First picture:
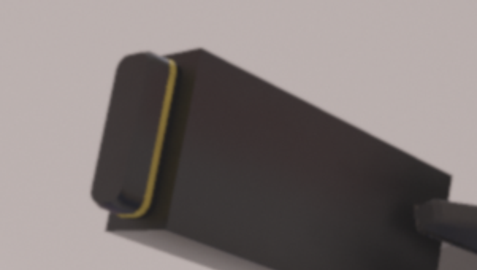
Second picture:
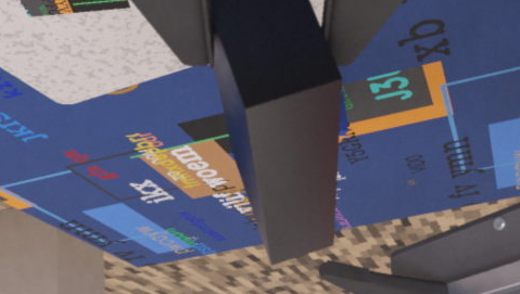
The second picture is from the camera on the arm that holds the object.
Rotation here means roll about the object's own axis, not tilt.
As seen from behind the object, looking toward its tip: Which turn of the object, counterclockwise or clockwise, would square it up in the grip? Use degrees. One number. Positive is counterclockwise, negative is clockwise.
-18
